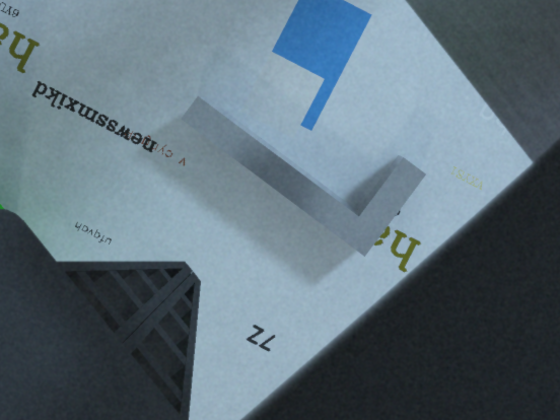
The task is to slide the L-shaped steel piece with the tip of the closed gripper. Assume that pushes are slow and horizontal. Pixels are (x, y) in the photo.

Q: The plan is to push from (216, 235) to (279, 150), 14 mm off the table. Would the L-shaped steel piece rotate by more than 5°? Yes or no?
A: Yes
